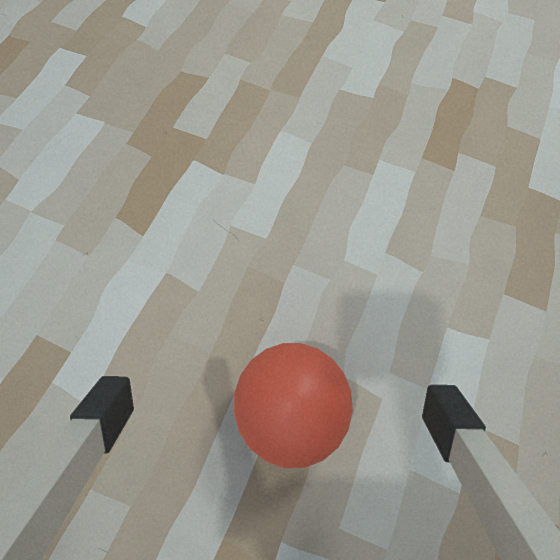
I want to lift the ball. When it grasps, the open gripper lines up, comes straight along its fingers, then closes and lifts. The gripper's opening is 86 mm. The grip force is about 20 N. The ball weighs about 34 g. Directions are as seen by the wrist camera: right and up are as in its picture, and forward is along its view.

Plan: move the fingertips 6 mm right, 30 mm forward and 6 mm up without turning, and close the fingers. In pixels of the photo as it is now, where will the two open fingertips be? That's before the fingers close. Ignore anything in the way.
(180, 354) and (408, 360)

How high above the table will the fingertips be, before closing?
40 mm

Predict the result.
It slips out of the fingers as they lift.
